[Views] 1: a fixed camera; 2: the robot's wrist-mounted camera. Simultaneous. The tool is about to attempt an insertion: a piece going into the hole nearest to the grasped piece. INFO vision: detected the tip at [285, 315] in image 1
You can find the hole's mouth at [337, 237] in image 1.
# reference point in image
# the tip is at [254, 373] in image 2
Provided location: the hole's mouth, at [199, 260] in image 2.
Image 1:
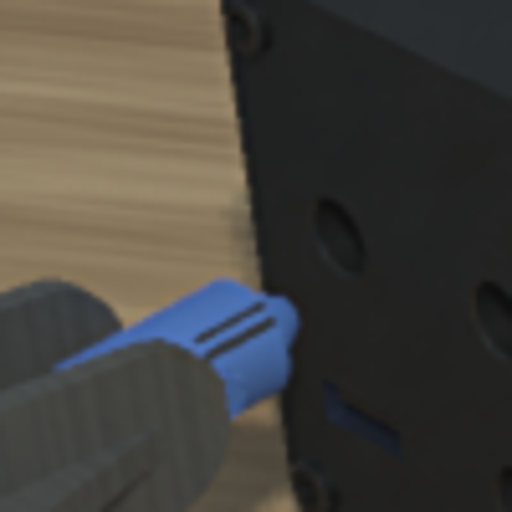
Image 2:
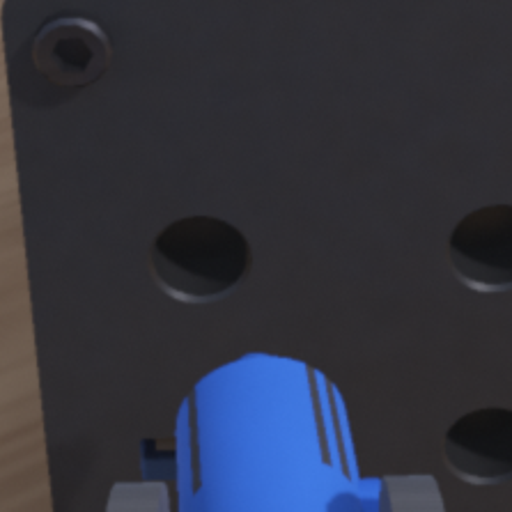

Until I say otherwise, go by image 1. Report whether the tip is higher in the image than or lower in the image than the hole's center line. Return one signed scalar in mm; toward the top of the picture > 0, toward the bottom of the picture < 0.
-4.5

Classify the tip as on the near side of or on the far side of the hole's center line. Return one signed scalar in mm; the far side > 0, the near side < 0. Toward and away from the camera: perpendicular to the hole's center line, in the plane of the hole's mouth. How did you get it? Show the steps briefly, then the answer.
Image 1: tip at [285, 315], hole at [337, 237]
Image 2: tip at [254, 373], hole at [199, 260]
Let g be the gap along the axis, d the offset away from image 1's camera, and s the offset downward in image 1
s ≈ 4.5 mm
In image 1 it looks 7.9 mm out along the axis: 0.87 g + 0.5 d = 7.9
In image 2 it looks 4.3 mm across the axis (right is positive): -0.79 d + 0.61 s = 4.3
Solving: g = 10.2 mm, d = -2.0 mm
Final answer: -2.0

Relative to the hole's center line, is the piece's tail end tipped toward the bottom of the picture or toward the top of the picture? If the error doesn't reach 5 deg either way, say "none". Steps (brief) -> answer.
Tip at [285, 315]
10 mm back along its center line: [208, 357]
If it were straight, that would be at [204, 355]
The difference has a component of 3.7 px toward the bottom of the picture
At about 10.51 px/mm, that's 3.7 / 10.51 = 0.4 mm
Its tail end leans asin(0.4 / 10) = 2° that way, so its tip points toward the top of the picture
Final answer: none
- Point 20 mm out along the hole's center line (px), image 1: [176, 316]
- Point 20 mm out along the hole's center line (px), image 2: [196, 449]
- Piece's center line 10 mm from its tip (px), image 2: [267, 479]
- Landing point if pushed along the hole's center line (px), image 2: [251, 283]
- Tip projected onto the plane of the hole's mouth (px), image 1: [367, 274]
